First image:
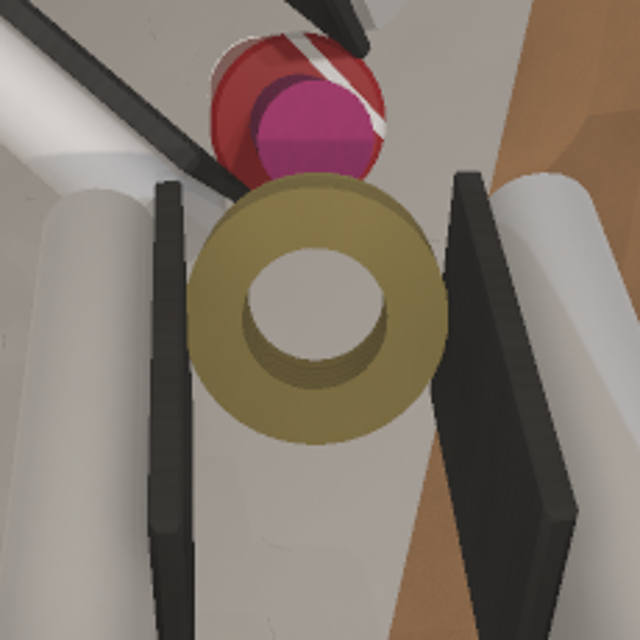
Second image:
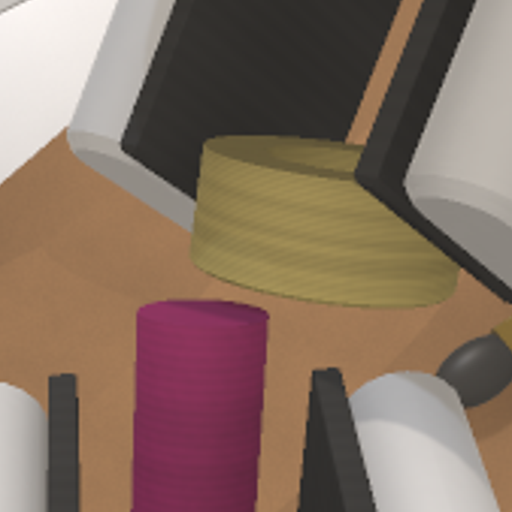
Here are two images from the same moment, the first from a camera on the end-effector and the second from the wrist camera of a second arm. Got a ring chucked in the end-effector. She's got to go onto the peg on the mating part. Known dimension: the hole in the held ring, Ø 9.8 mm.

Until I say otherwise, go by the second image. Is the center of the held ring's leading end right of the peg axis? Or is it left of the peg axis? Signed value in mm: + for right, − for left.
7.4
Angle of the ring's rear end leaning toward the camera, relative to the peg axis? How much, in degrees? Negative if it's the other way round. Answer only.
2
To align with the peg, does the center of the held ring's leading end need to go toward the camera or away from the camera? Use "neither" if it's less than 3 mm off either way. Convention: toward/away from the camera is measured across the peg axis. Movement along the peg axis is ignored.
Toward
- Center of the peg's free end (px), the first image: [315, 139]
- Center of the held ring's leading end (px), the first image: [315, 295]
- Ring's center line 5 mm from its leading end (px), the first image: [314, 311]
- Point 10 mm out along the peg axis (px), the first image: [327, 150]
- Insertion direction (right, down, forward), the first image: [0.01, -0.27, 0.96]
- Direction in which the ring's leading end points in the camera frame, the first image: [0.10, -0.31, 0.95]
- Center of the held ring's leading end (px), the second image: [320, 274]
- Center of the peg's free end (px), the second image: [202, 312]
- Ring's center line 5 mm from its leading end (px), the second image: [333, 199]
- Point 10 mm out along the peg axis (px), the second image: [210, 148]
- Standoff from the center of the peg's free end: 1.1 mm
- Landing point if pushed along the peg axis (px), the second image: [318, 291]
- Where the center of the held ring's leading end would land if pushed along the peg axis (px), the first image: [314, 292]
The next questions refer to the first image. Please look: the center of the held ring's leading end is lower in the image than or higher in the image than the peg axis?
Lower
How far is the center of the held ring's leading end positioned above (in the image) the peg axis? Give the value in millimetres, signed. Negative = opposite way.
-11.0
